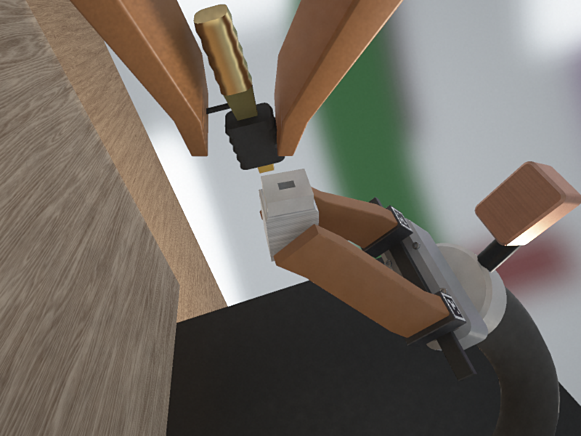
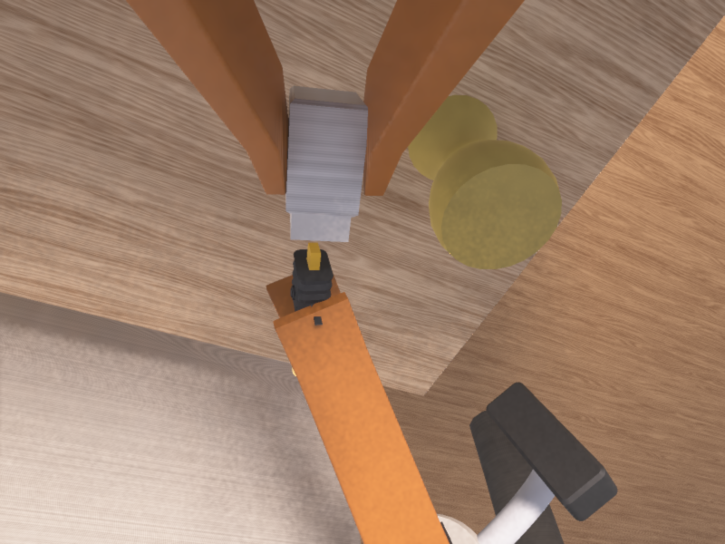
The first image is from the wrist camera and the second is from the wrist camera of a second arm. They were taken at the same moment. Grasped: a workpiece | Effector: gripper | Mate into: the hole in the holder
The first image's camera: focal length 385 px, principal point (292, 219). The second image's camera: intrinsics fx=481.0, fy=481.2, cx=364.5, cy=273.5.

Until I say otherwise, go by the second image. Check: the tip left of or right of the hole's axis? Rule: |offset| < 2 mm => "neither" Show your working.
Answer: Tip at (314, 247), hole at (317, 227)
Gap along the axis ≈ 9.4 mm
Pushed straight in, it lands at (316, 217)
Its miss has a component of 1.8 px left
Scale that way ≈ 3.63 px/mm
Offset = 1.8 / 3.63 = 0.5 mm
Answer: neither
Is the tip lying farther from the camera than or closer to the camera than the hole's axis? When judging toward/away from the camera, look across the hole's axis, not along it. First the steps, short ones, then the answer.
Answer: The second image: tip at (314, 247), hole at (317, 227)
The first image: tip at (266, 169), hole at (286, 185)
Let g be the gap along the axis, d the offset away from the second image's camera, and s the offset to the right in the second image
s ≈ -0.5 mm
In the second image it looks 6.0 mm out along the axis: 0.92 g - 0.4 d = 6.0
In the first image it looks -6.5 mm across the axis (right is positive): -0.97 d + 0.24 s = -6.5
Solving: g = 9.4 mm, d = 6.6 mm
Answer: Farther
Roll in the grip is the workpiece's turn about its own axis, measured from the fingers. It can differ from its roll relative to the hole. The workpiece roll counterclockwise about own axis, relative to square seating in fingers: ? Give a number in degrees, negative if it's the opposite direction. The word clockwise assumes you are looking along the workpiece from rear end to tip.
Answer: 0
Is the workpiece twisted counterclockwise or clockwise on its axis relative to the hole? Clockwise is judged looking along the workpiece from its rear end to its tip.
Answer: Clockwise
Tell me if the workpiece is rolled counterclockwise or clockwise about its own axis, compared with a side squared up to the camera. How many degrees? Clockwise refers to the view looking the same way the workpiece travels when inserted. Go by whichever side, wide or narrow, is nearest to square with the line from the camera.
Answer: Clockwise, 12°
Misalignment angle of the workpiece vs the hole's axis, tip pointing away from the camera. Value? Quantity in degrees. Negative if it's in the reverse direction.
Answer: -10
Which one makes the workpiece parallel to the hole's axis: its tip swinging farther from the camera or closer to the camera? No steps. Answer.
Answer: Farther
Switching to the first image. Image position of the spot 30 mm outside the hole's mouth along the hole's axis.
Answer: (281, 115)
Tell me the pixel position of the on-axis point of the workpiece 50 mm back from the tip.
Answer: (215, 26)
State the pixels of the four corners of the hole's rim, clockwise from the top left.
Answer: (277, 183), (293, 180), (295, 187), (279, 190)
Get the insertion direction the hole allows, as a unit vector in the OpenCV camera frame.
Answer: [0.04, 0.66, 0.75]
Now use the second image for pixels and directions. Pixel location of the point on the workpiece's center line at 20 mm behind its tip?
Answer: (309, 298)
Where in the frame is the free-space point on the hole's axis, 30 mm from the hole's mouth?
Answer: (310, 318)
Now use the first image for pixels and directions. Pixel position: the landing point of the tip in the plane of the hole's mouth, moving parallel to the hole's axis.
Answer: (269, 188)
